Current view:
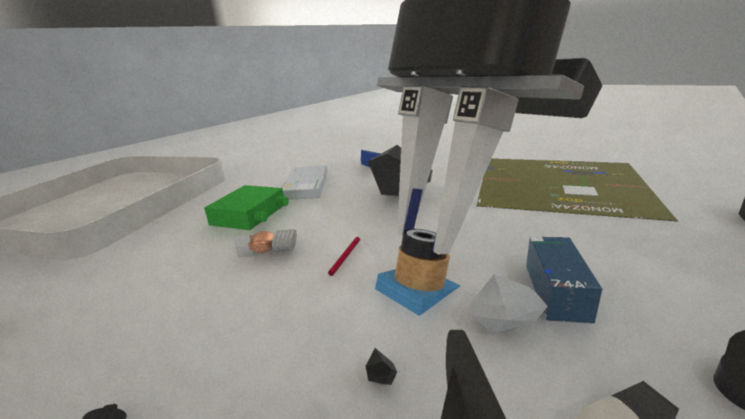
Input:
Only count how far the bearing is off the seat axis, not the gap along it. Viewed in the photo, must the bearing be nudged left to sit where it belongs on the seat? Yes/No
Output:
No
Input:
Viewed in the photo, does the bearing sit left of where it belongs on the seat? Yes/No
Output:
Yes
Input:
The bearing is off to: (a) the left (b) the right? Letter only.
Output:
a
